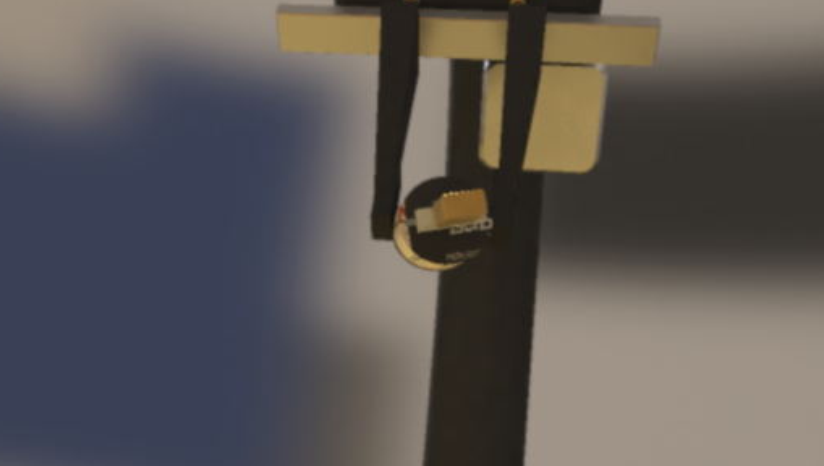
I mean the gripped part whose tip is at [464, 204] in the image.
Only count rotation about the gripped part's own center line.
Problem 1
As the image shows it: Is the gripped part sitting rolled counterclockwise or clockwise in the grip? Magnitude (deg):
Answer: 13 deg counterclockwise

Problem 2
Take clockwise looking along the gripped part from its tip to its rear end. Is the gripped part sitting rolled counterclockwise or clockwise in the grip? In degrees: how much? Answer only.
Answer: 13 deg counterclockwise

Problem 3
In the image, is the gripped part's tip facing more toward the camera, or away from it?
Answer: toward

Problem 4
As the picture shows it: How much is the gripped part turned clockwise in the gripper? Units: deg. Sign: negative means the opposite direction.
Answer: -13

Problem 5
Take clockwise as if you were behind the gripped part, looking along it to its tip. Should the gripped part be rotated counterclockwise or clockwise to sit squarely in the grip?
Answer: counterclockwise
